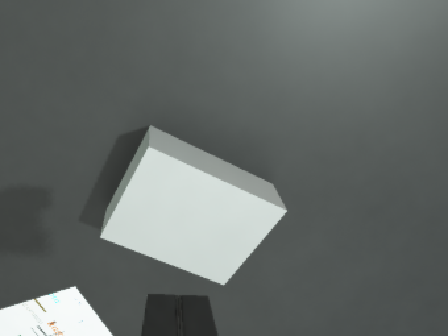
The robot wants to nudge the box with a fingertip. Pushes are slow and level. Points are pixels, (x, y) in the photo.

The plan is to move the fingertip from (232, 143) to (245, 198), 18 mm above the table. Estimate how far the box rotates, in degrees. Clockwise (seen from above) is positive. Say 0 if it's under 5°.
22

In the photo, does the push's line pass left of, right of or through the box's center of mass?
Right of it

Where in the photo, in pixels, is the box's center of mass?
(189, 209)

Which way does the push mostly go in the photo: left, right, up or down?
down
